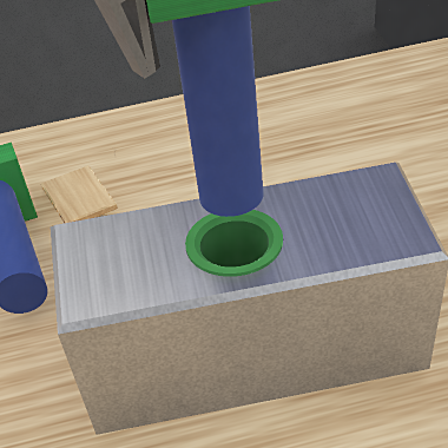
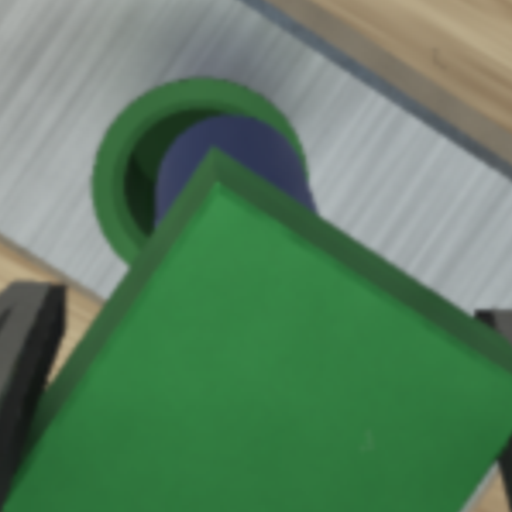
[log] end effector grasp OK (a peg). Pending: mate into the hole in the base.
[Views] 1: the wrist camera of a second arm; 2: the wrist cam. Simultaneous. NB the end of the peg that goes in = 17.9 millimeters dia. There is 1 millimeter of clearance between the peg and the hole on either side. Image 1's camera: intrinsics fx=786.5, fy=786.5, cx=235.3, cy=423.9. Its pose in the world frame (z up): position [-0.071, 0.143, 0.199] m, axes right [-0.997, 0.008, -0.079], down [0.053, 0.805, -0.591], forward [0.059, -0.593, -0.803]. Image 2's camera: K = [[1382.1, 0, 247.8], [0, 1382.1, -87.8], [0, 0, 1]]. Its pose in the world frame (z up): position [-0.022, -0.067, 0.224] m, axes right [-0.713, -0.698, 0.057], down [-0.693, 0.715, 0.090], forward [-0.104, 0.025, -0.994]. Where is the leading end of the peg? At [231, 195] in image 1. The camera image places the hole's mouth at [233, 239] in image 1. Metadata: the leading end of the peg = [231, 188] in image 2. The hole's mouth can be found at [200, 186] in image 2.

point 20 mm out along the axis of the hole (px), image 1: [227, 181]
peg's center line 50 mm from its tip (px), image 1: [210, 14]
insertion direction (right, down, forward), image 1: [0.08, 0.59, 0.80]
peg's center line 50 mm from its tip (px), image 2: [255, 353]
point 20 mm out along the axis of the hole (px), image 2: [204, 236]
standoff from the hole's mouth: 11.6 mm
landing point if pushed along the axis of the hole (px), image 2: [227, 161]
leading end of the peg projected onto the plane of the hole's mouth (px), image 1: [234, 228]
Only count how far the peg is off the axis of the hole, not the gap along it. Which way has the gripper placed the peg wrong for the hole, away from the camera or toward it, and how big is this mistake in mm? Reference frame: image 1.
Away from the camera, 4.7 mm.
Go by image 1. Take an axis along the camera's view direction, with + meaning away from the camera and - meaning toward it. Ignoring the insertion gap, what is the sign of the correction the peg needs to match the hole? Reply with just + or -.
-
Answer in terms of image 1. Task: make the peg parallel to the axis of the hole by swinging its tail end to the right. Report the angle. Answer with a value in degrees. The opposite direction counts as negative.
1
